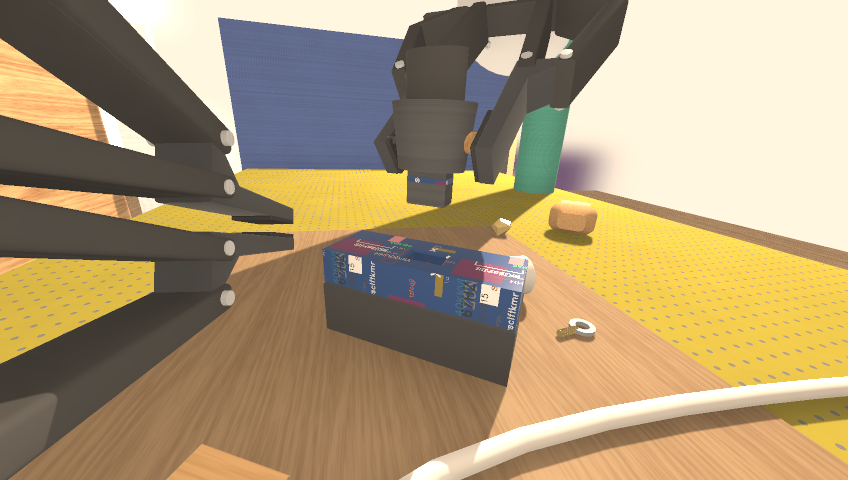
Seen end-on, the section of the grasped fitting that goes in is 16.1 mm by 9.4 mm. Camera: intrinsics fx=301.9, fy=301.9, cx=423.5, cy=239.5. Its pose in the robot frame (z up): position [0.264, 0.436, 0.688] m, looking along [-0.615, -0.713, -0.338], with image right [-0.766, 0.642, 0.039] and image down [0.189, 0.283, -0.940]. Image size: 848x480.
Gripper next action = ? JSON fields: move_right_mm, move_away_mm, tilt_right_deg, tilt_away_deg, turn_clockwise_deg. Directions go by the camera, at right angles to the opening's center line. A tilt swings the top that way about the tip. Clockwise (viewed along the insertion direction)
{"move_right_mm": 0.0, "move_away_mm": 0.0, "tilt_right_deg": 0, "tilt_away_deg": 0, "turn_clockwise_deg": 0}

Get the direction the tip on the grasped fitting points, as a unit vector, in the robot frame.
[0.01, 0.00, -1.00]

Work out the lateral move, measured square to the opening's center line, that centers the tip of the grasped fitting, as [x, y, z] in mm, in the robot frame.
[0.0, 0.0, 0.0]

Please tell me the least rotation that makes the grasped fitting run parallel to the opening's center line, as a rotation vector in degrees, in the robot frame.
[0, 0, 0]

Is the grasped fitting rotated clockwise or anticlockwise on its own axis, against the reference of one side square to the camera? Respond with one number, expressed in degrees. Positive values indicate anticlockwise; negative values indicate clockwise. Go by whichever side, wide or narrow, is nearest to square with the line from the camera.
-21
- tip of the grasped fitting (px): (429, 203)
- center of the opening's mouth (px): (426, 256)
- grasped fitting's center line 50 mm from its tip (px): (436, 65)
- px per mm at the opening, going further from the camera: 0.9
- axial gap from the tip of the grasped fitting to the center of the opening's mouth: 24 mm
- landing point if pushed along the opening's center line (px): (426, 256)
